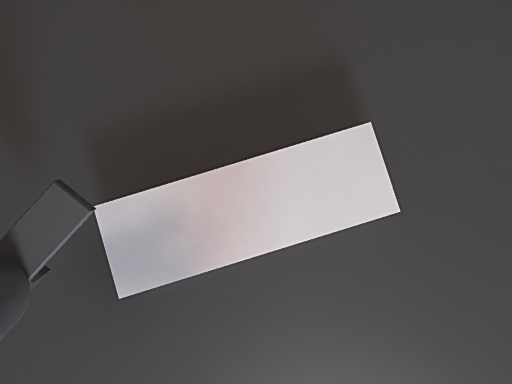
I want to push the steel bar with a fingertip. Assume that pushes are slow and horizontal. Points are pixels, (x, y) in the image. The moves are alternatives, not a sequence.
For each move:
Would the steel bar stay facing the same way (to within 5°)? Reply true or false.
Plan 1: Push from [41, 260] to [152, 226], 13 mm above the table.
true
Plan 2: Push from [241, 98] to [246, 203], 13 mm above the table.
true
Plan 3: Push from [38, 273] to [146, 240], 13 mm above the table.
true
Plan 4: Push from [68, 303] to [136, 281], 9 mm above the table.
true
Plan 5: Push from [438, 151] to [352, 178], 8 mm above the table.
true
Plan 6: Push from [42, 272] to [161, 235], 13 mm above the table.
true
